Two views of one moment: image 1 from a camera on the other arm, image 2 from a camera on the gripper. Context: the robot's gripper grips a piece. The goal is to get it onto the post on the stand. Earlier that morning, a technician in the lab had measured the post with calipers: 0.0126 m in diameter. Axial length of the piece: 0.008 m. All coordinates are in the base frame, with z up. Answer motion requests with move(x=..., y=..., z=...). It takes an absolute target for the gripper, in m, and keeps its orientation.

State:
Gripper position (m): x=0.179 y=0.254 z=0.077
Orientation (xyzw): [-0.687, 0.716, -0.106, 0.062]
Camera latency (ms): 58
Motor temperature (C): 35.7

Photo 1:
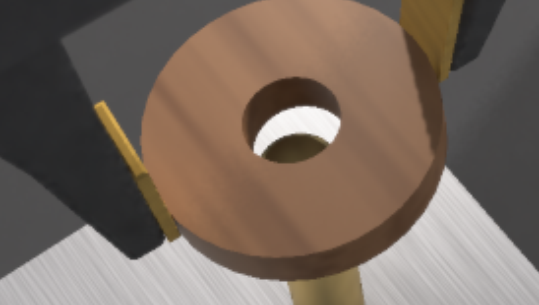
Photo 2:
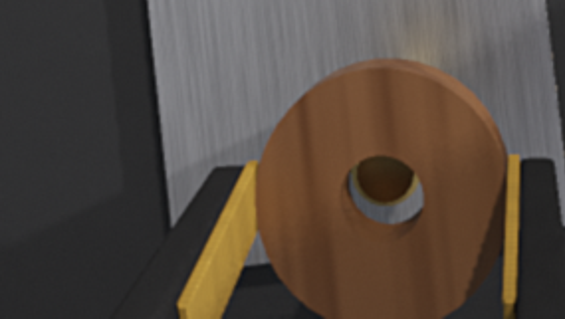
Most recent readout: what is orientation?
[-0.687, 0.716, -0.106, 0.062]
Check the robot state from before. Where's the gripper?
x=0.179 y=0.254 z=0.077
